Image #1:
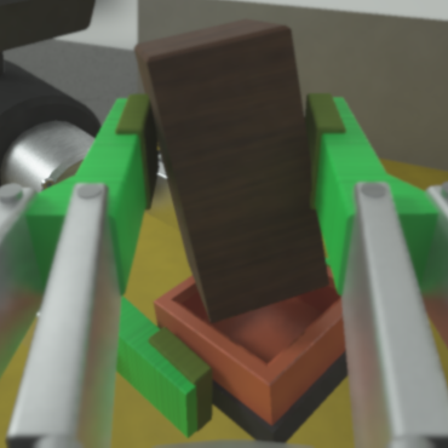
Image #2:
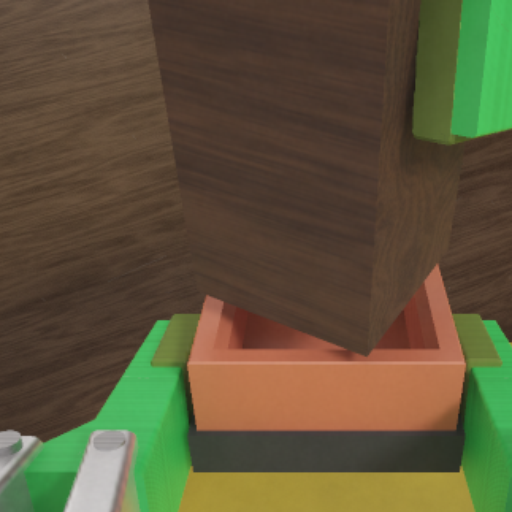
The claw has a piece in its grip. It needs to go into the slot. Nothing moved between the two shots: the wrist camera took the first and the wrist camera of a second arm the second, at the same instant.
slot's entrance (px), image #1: (261, 293)
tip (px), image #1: (253, 275)
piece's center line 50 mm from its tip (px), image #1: (221, 118)
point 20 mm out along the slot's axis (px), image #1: (258, 239)
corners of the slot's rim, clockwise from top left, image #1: (179, 298), (257, 244), (344, 288), (267, 358)
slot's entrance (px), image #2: (326, 292)
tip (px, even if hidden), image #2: (327, 273)
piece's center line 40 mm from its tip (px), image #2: (327, 51)
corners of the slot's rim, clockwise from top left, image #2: (244, 252), (407, 252), (427, 343), (225, 343)
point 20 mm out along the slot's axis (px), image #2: (326, 194)
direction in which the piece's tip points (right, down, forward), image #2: [0.00, 0.69, 0.72]
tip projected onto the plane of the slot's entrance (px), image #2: (327, 300)
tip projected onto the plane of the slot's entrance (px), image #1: (254, 290)
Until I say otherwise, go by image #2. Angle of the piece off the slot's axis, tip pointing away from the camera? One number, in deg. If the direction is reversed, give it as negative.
9
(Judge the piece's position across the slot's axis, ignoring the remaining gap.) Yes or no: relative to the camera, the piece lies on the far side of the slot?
No
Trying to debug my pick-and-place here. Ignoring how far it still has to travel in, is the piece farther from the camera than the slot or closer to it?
Closer
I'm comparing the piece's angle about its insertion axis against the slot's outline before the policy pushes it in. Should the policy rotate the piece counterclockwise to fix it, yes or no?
Yes.
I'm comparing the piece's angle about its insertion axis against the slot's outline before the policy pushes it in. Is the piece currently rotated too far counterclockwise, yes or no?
No.
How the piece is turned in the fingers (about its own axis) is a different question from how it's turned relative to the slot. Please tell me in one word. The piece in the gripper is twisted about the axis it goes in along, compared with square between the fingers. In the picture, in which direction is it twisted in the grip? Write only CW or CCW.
CCW
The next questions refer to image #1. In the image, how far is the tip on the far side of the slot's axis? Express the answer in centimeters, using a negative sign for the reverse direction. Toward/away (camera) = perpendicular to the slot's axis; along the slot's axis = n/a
0.19
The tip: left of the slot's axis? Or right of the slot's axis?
left
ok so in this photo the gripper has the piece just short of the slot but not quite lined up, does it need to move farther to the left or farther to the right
farther to the right
